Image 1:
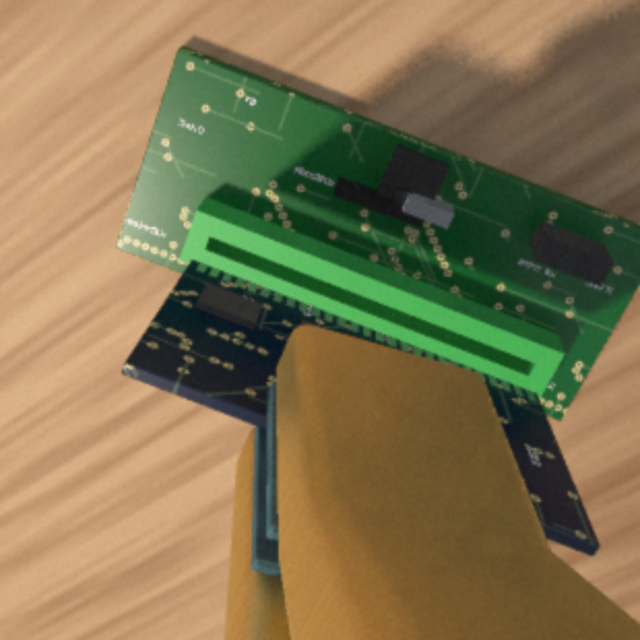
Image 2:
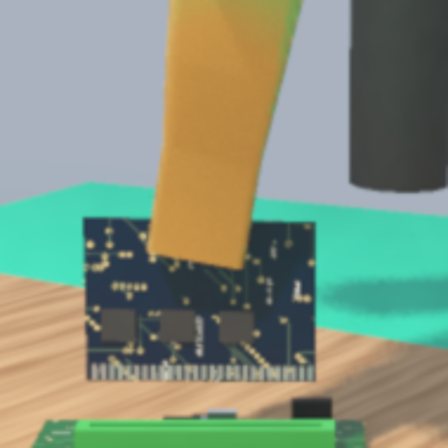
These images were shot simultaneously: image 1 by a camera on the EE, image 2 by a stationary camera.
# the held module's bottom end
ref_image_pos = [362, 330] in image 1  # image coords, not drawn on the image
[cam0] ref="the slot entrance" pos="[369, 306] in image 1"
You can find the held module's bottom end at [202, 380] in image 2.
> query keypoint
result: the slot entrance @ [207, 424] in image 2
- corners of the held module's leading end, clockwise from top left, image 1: [196, 260], [532, 391], [527, 400], [193, 269]
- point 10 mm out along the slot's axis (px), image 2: [206, 386]
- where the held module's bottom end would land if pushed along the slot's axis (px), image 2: [203, 423]
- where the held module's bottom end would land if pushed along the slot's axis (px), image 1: [366, 299]
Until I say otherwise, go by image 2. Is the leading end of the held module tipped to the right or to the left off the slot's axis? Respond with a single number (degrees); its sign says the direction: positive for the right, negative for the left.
-1
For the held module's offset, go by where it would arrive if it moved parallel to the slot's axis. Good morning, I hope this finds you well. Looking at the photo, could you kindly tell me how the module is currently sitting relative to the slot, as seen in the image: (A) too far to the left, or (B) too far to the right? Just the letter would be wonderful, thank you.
A
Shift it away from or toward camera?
Toward
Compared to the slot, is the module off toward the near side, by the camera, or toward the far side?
Toward the far side, 0.9 mm.
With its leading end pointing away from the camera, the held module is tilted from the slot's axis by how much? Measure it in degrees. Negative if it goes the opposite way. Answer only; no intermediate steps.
-6
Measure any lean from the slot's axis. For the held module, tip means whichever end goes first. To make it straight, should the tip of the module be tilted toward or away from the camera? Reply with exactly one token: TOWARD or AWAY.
AWAY
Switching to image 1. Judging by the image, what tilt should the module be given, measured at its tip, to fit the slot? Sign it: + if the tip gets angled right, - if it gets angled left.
2°
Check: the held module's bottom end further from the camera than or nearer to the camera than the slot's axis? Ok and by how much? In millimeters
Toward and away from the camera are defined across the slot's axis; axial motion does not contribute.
nearer, 1.1 mm
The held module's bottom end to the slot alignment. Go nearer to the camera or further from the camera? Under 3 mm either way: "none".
none
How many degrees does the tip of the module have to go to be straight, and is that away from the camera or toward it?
6°, toward the camera
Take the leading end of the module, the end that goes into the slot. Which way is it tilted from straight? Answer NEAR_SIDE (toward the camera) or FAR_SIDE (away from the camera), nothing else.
FAR_SIDE
